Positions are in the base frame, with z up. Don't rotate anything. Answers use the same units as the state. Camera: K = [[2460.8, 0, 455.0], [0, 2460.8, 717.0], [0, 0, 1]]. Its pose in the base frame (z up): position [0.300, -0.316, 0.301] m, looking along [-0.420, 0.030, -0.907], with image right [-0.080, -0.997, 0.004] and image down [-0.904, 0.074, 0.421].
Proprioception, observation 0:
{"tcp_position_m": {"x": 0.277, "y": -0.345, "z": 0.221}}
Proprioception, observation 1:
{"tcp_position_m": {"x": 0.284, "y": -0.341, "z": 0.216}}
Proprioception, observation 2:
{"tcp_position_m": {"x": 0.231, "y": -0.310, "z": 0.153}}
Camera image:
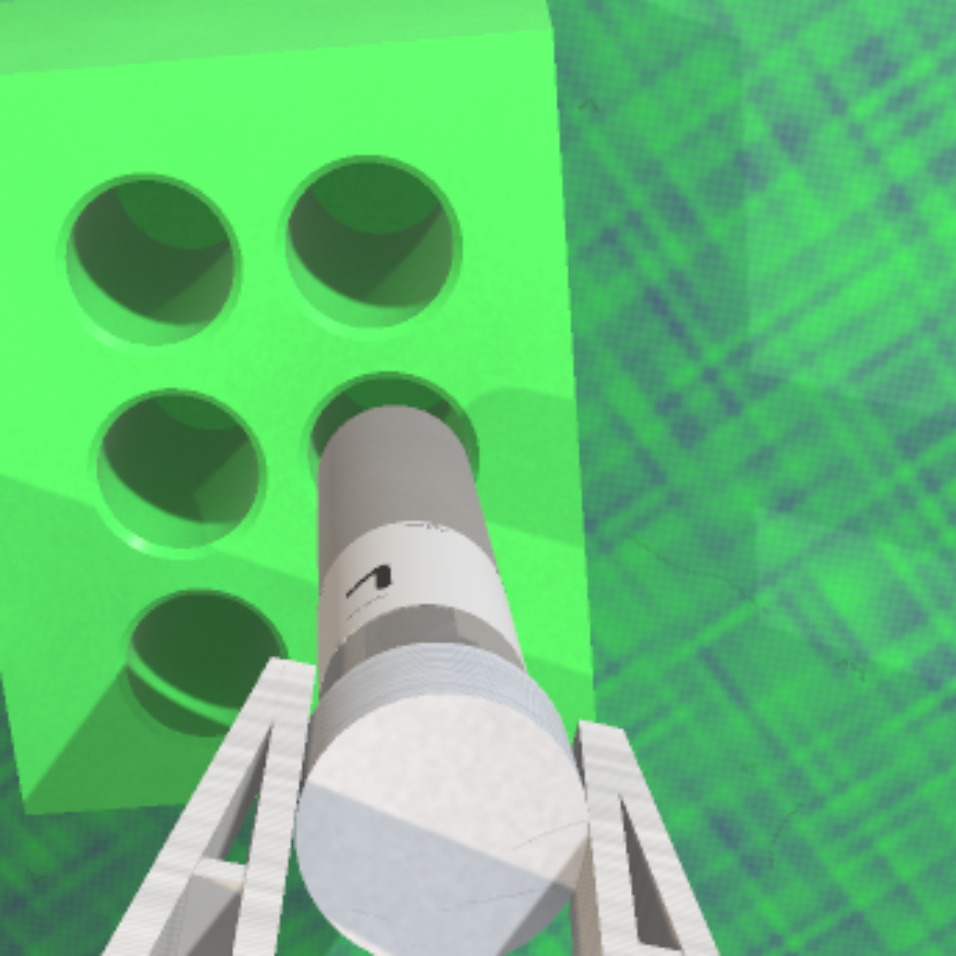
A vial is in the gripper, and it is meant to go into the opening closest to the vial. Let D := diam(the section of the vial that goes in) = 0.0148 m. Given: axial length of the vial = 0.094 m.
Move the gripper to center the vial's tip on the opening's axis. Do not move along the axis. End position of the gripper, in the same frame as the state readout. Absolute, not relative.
{"x": 0.225, "y": -0.308, "z": 0.153}
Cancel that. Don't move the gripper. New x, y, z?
{"x": 0.231, "y": -0.310, "z": 0.153}
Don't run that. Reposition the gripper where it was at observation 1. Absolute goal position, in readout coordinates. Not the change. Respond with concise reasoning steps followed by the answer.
Now at {"x": 0.231, "y": -0.310, "z": 0.153}
Move by {"x": 0.053, "y": -0.031, "z": 0.063}
x: 0.231 + 0.053 = 0.284
y: -0.310 - 0.031 = -0.341
z: 0.153 + 0.063 = 0.216
=> {"x": 0.284, "y": -0.341, "z": 0.216}
